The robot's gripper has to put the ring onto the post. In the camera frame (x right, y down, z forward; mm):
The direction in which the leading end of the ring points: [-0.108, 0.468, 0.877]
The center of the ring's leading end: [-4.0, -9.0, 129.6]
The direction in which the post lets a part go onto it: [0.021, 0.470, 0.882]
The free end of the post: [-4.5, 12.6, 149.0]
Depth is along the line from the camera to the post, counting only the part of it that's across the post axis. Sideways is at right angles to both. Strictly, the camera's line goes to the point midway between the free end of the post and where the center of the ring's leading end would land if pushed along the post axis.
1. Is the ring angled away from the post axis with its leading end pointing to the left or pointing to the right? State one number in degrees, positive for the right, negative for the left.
-7

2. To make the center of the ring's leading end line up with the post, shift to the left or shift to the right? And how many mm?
Left, 2 mm

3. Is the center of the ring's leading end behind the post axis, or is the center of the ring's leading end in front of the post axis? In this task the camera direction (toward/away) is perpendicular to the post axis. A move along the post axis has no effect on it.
Behind
